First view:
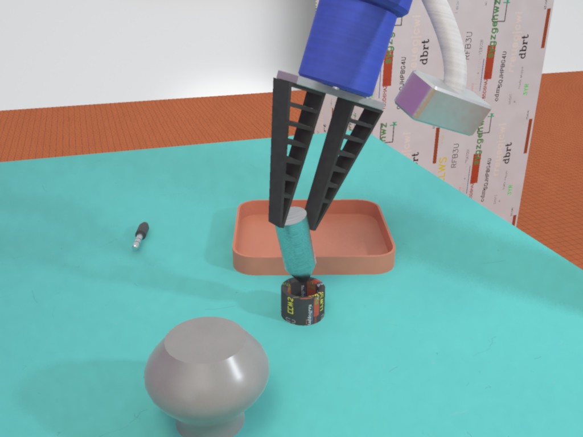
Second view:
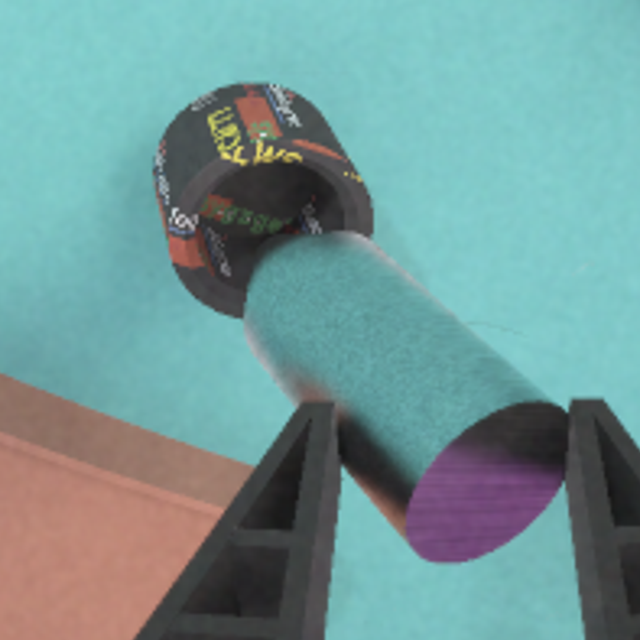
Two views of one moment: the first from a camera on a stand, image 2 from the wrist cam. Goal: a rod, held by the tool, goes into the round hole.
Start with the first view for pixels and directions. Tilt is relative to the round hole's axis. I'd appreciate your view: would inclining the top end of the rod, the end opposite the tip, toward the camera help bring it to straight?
No

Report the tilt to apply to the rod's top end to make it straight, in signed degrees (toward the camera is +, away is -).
-8.2°

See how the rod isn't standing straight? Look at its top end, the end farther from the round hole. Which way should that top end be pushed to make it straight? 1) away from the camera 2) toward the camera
1

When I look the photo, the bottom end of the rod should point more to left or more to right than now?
left
